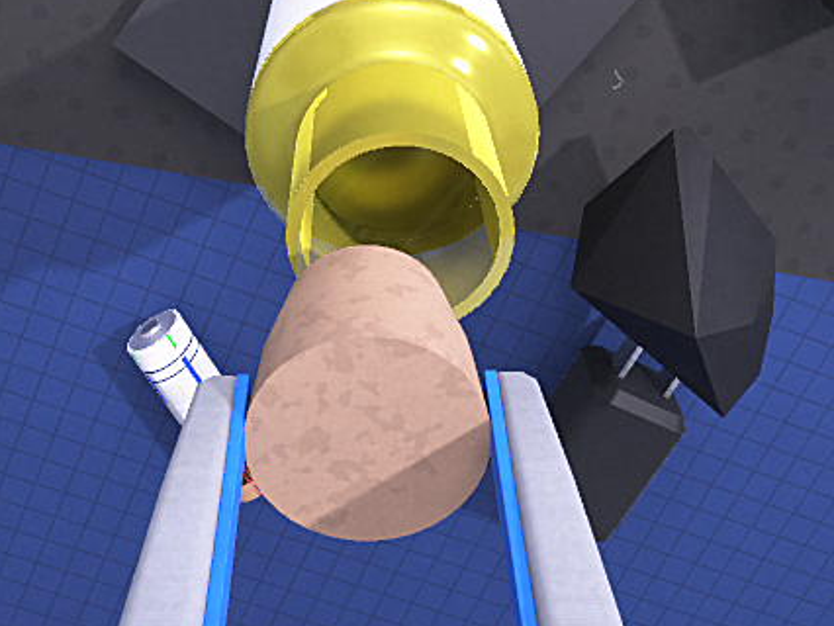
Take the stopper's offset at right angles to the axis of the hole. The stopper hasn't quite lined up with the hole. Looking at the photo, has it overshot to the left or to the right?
It has overshot to the left.
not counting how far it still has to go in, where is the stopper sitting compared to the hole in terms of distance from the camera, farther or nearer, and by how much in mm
farther, 9 mm
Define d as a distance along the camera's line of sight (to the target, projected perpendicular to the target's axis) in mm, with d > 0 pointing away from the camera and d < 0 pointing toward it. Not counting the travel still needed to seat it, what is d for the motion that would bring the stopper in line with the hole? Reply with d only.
-9
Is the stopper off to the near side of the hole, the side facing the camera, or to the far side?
far
